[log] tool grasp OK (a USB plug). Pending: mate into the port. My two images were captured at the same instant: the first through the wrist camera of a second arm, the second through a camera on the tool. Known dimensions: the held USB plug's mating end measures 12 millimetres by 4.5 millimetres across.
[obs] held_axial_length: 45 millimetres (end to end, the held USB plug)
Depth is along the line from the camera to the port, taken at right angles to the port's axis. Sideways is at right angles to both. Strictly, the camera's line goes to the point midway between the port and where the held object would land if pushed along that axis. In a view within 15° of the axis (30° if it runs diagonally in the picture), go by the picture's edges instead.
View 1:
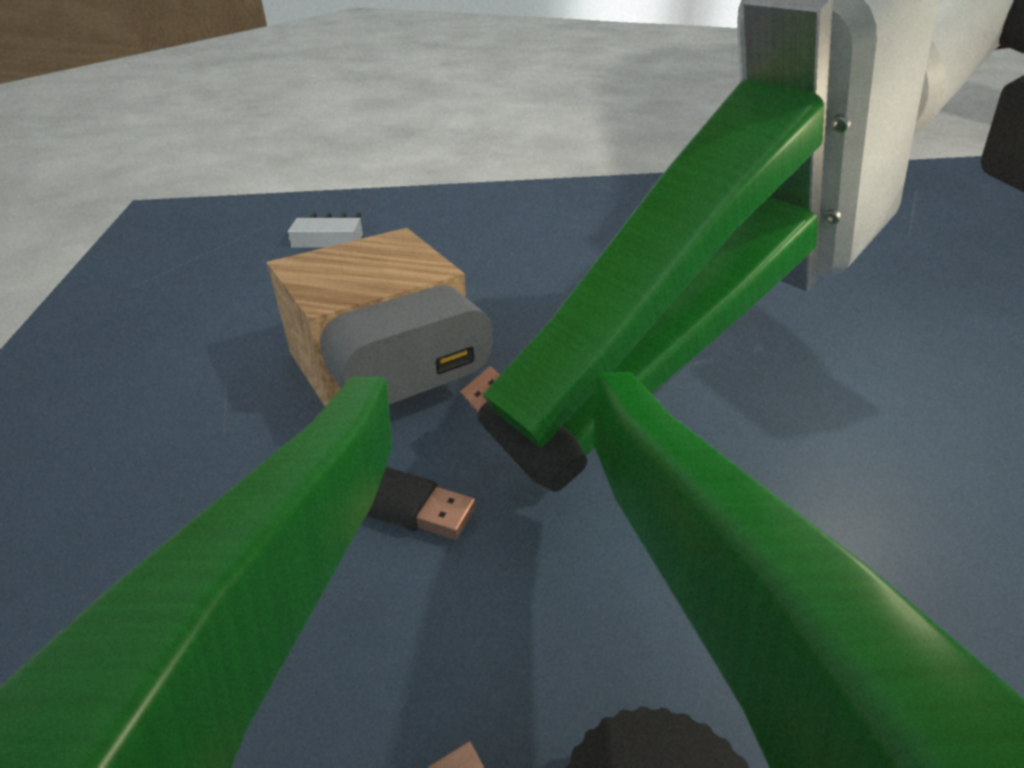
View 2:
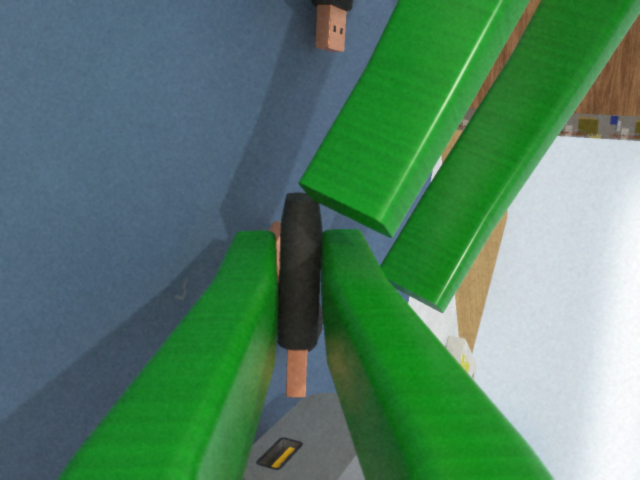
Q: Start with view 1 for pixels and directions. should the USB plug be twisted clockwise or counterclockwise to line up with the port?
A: clockwise
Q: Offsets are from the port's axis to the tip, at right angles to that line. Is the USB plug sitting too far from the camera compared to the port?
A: No
